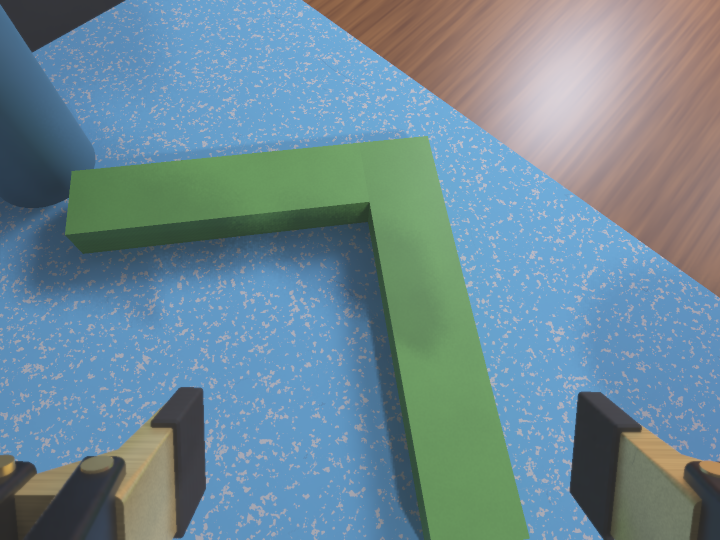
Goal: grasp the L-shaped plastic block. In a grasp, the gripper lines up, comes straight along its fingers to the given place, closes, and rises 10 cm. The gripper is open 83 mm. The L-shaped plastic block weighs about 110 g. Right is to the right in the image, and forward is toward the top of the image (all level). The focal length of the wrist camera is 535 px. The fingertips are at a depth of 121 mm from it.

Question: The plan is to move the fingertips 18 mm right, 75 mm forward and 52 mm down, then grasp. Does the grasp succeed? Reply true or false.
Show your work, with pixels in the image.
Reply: Open fingertips: (311, 252) and (531, 256)
Their height above the table: 18 mm
Way in: clear.
The fingers overlap it by 4 mm from their tips.
Width at the pads: 30 mm
Once gripped, the pads press on it about 10° from head-on.
Weight: about 110 g
Center of mass: (334, 261)
The pads can hold that.
Answer: true

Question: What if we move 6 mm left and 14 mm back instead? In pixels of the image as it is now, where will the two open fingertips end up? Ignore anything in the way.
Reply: (168, 506) and (556, 508)
